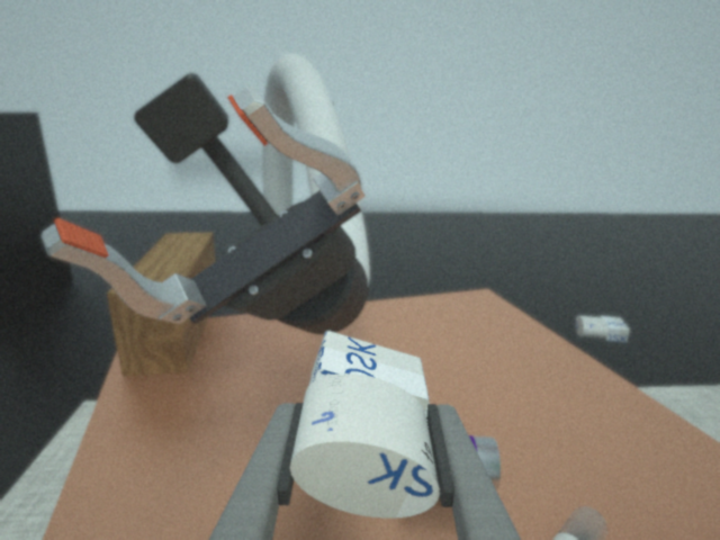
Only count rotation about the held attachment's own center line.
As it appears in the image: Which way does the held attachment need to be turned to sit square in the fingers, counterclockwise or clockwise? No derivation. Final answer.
counterclockwise

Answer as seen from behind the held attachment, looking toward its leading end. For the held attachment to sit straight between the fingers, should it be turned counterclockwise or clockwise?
counterclockwise

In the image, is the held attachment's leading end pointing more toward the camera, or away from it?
away

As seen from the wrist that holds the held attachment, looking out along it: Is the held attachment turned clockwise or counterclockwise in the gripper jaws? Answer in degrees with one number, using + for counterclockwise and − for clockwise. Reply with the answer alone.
-18
